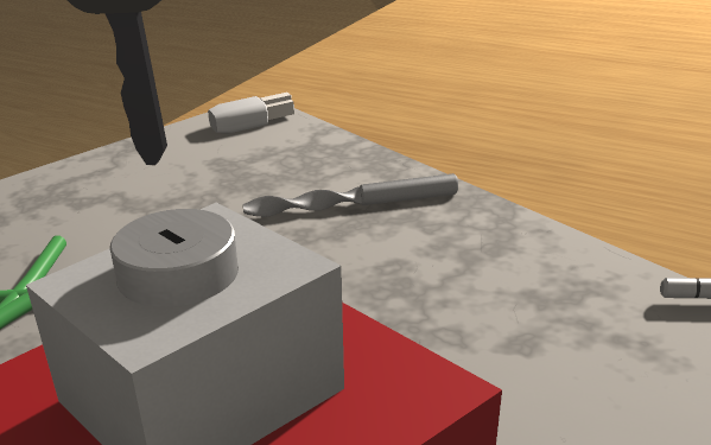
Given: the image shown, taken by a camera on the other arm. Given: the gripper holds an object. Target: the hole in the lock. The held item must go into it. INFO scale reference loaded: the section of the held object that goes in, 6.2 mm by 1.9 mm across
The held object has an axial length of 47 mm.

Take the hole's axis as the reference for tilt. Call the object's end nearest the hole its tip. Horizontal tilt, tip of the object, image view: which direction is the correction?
Left

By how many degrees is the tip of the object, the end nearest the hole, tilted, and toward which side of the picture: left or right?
2° to the right

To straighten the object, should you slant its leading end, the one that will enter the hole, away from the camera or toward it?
toward

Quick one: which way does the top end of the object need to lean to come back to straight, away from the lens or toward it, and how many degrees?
Away from the lens, 2°

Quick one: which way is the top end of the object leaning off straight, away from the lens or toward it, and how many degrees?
Toward the lens, 2°

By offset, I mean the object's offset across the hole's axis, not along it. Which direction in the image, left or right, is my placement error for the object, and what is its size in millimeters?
Left, 1.2 mm

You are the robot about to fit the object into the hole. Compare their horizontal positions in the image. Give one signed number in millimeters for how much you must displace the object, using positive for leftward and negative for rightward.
-1.2 mm

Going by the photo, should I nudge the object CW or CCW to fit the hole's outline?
Nudge it 33° CW.

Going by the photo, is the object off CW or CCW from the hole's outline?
It's off 33° CCW.

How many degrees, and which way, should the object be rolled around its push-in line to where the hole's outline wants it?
33° clockwise.

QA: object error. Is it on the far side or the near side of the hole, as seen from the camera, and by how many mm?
Far side, 4.0 mm
